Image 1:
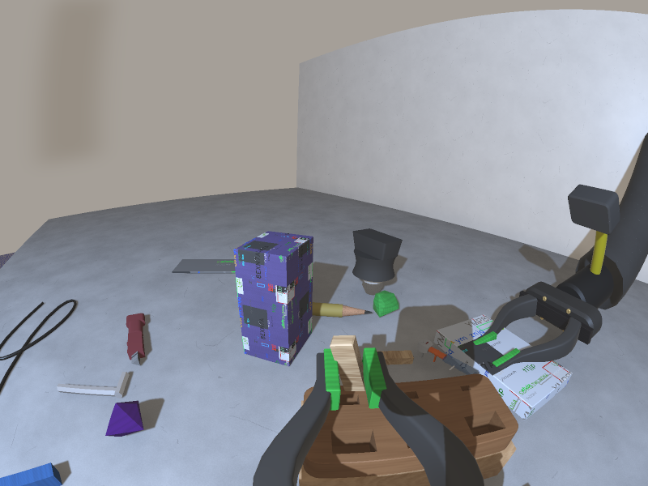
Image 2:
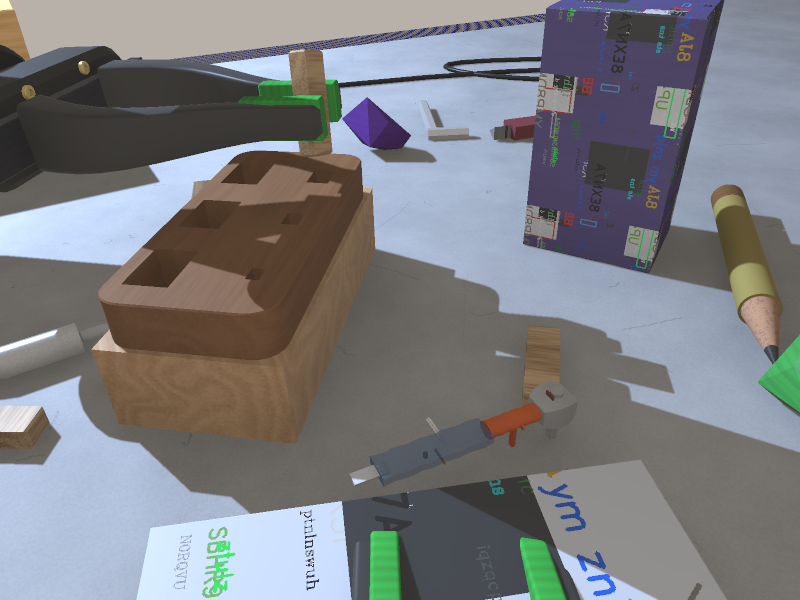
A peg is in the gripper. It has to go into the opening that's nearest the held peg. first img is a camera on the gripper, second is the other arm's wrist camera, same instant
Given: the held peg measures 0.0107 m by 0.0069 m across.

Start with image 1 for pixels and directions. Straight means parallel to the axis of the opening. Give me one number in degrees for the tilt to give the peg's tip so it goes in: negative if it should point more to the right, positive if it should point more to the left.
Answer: +14°
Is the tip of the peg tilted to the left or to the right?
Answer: The tip is tilted to the right.
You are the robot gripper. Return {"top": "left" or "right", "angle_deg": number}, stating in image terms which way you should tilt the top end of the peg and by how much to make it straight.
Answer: {"top": "right", "angle_deg": 14}
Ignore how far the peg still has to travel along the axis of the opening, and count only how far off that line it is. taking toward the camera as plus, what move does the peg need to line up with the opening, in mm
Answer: +1 mm
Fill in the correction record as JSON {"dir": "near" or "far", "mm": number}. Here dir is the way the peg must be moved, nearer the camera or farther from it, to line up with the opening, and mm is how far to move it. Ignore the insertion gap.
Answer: {"dir": "near", "mm": 1}
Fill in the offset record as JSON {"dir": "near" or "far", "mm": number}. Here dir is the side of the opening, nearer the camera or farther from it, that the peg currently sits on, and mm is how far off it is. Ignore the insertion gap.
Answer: {"dir": "far", "mm": 1}
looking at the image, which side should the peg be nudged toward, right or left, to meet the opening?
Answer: left
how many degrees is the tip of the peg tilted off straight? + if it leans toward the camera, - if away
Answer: -9°
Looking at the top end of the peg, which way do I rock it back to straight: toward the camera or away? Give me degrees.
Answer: Away from the camera, 9°
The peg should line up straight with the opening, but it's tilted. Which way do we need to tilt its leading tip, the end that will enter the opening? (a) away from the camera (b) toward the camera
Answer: b
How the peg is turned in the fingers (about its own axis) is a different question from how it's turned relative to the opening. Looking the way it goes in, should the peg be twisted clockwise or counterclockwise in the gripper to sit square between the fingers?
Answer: It should be twisted counterclockwise in the gripper.
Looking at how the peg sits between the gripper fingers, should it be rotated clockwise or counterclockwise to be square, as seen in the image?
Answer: Counterclockwise
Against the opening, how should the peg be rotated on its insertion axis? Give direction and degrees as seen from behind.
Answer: Anticlockwise 17°
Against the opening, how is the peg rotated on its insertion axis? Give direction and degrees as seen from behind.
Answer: Clockwise 17°
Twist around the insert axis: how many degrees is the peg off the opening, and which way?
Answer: 17°, clockwise
